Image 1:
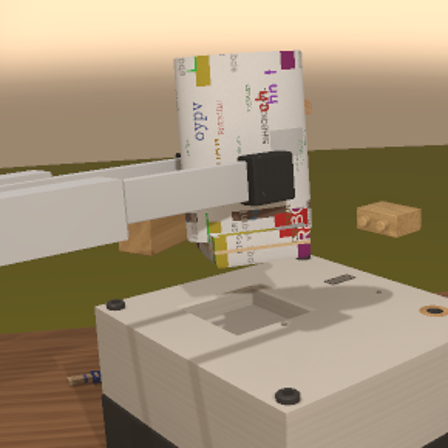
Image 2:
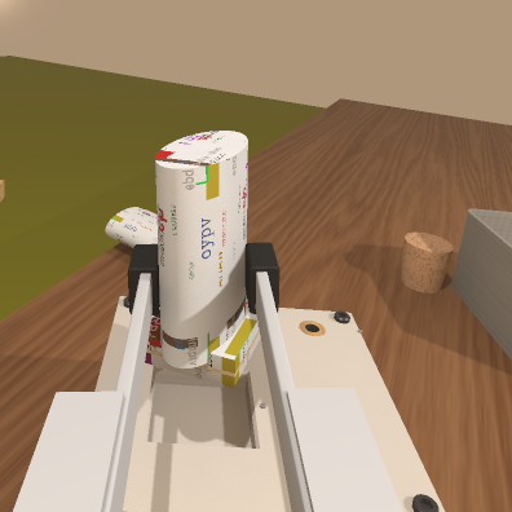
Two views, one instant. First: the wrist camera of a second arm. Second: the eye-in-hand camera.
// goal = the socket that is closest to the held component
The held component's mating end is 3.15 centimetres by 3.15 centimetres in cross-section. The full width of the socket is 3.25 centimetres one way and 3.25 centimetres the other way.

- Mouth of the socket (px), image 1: (245, 308)
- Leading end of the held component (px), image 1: (251, 253)
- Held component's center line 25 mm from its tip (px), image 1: (246, 180)
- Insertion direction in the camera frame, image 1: [0.00, 0.97, 0.25]
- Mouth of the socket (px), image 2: (202, 402)
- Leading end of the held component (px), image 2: (206, 345)
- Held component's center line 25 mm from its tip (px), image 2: (205, 276)
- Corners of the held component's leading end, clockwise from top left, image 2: (184, 311), (264, 330), (233, 388), (142, 362)
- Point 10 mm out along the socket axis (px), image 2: (204, 376)
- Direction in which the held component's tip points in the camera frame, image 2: [0.01, 0.97, 0.24]
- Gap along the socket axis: 18.8 mm
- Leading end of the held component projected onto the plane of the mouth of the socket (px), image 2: (201, 395)
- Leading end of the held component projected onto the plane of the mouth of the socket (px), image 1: (252, 305)
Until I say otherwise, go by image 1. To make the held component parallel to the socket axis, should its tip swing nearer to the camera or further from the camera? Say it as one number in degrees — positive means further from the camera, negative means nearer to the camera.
4
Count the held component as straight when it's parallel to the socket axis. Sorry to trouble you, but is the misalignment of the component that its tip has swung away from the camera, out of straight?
No
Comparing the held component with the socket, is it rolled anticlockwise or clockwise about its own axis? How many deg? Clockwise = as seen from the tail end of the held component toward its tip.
Clockwise, 24 degrees
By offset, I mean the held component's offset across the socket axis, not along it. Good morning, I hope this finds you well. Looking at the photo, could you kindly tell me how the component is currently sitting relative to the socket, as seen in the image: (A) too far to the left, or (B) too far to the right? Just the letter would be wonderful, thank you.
B
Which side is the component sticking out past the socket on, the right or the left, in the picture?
right
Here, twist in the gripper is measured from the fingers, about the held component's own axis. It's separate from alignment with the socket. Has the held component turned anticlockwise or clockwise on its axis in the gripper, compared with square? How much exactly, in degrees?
Clockwise, 24 degrees
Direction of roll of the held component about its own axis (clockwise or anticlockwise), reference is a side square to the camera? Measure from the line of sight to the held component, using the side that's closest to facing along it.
Anticlockwise
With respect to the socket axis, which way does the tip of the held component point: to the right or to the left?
Right
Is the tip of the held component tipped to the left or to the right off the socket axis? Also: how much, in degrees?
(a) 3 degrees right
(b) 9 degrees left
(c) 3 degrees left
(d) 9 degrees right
a
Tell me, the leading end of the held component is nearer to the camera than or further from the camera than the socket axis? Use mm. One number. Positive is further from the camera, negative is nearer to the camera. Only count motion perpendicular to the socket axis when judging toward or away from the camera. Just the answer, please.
2.3
